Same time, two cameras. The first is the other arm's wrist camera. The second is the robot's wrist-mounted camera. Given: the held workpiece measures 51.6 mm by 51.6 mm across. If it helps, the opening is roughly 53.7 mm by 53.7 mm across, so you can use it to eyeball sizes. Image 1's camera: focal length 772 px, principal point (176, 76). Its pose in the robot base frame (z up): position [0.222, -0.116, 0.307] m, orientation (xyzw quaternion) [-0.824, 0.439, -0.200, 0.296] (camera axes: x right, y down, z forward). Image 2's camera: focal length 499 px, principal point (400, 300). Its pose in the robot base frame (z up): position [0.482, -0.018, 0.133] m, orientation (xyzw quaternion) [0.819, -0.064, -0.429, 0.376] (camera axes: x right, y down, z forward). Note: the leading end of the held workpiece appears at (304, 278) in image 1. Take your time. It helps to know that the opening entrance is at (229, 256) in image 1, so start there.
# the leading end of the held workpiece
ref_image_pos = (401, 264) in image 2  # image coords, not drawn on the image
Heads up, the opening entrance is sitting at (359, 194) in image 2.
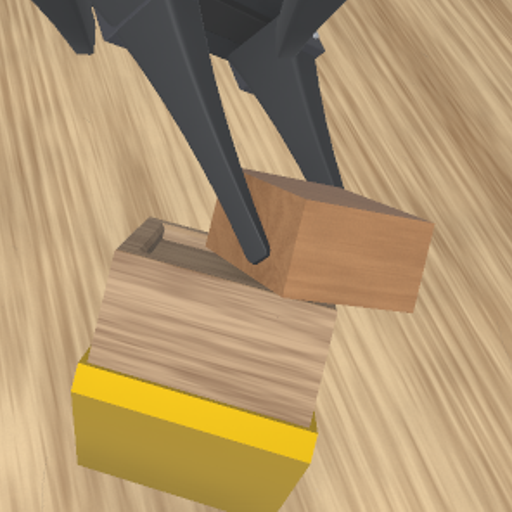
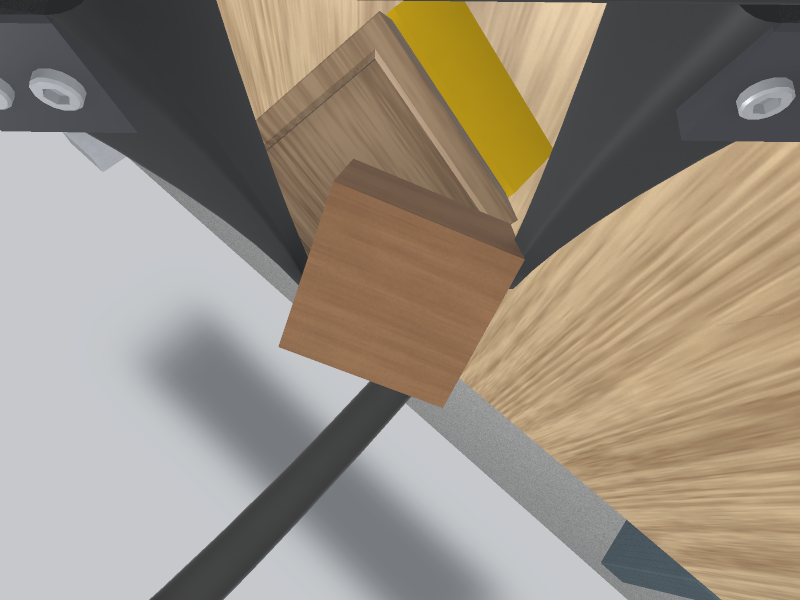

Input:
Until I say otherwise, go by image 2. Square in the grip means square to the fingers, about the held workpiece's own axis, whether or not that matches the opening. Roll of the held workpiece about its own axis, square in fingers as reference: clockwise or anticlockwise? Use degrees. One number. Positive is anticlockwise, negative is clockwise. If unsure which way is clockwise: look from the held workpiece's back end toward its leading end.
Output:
-21

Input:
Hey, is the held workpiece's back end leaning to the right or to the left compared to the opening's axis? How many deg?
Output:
0 degrees

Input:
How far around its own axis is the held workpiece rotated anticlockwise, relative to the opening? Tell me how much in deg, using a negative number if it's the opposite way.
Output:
32

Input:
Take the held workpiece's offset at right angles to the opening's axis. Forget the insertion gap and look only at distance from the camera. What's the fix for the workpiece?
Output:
Move it toward the camera.

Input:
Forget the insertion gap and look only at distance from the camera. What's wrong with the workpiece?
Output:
Too far from the camera.
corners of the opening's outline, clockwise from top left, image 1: (165, 224), (302, 261), (309, 296), (144, 251)
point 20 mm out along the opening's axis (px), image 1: (243, 201)
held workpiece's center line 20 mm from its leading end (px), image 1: (318, 221)
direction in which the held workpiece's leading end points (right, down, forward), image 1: [-0.24, 0.97, -0.01]
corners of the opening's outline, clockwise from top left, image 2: (237, 174), (374, 58), (481, 214), (347, 303)
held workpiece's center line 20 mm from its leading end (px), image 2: (396, 290)
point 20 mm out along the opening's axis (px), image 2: (347, 212)
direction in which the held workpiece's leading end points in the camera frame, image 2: [0.08, -0.44, 0.90]
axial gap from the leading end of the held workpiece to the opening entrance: 0 mm
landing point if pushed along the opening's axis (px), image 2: (401, 264)
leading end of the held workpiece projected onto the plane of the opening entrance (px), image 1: (304, 278)
